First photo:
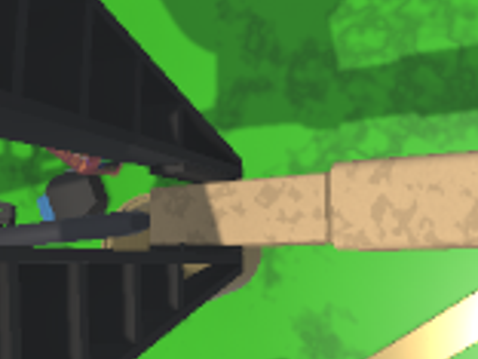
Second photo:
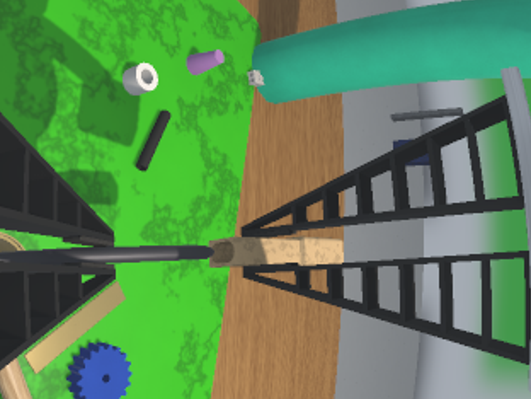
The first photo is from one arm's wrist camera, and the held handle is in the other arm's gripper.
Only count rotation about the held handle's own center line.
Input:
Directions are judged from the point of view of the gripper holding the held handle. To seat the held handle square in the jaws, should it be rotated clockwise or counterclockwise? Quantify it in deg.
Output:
Counterclockwise, 8°
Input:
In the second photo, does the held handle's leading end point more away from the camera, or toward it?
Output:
Away
